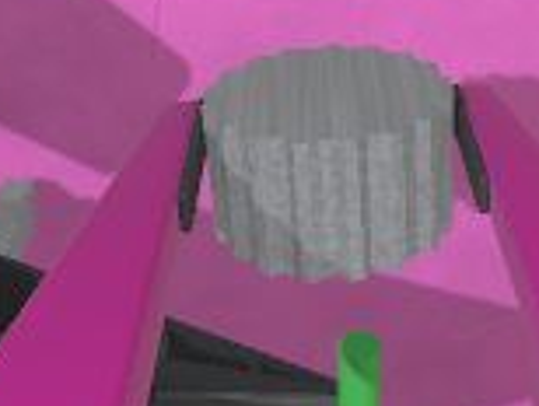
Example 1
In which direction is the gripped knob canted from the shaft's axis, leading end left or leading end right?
Right
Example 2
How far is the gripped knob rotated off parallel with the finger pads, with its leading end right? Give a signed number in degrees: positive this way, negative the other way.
0
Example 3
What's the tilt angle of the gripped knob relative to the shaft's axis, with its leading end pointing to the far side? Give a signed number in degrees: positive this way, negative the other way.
-4
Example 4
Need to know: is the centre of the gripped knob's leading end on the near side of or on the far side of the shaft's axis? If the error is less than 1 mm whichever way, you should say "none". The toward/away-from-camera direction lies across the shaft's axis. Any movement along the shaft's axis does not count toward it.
Far side
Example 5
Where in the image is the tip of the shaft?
(359, 344)
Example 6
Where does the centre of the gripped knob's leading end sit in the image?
(335, 216)
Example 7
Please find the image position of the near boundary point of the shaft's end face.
(360, 359)
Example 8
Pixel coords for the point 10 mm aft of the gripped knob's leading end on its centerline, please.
(332, 151)
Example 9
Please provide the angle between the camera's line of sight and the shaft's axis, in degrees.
49°
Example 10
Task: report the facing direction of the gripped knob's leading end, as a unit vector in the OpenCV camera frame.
[0.02, 0.91, 0.41]
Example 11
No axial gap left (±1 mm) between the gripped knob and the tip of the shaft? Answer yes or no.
No
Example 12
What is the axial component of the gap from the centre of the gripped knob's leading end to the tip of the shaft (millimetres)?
17.6 mm
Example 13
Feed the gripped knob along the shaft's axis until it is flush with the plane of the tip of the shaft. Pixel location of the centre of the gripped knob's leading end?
(336, 315)
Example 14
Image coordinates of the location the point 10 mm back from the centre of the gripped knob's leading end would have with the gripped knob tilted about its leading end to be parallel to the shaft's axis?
(335, 154)
